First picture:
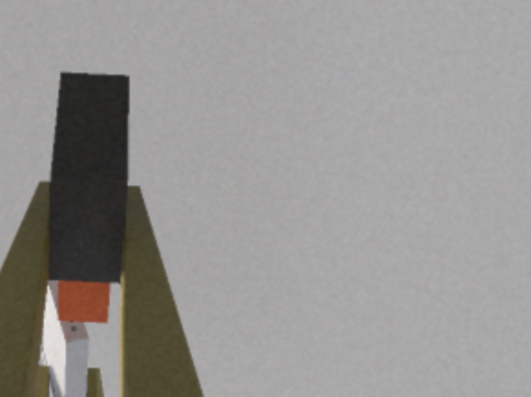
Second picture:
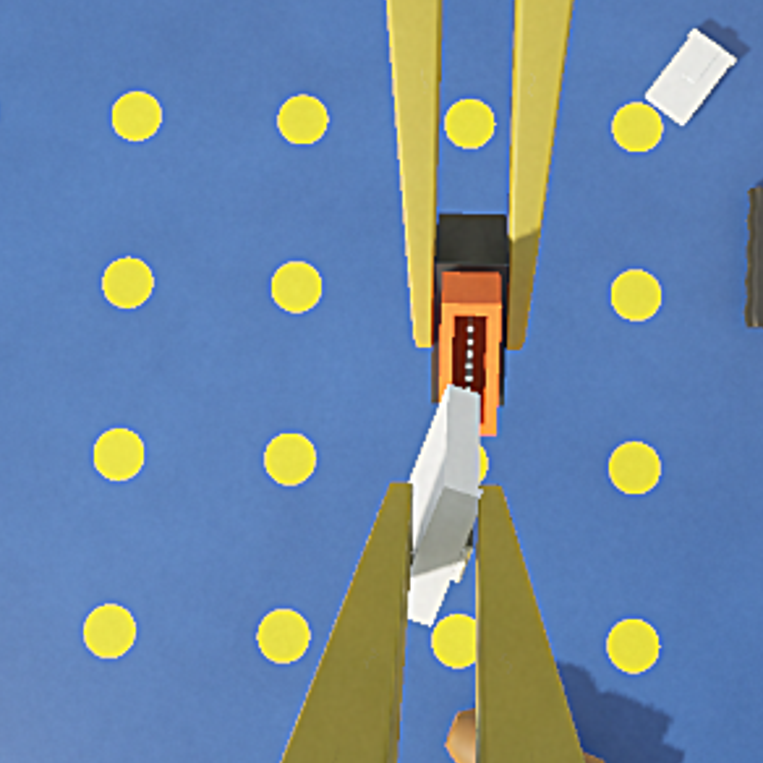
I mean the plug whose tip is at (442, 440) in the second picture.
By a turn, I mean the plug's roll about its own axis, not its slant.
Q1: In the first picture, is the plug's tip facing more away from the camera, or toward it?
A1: Toward
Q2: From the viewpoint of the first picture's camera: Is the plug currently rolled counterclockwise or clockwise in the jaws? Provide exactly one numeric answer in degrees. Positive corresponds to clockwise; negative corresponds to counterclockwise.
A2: -18
